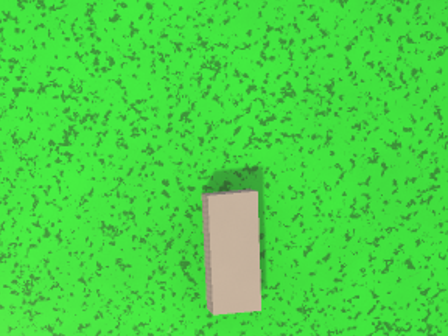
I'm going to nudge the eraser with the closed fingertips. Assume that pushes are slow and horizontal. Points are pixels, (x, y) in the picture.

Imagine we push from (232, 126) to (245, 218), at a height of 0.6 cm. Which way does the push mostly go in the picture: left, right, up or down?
down

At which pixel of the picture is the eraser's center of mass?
(231, 252)

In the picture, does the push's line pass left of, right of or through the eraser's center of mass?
Right of it

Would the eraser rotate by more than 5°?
Yes.
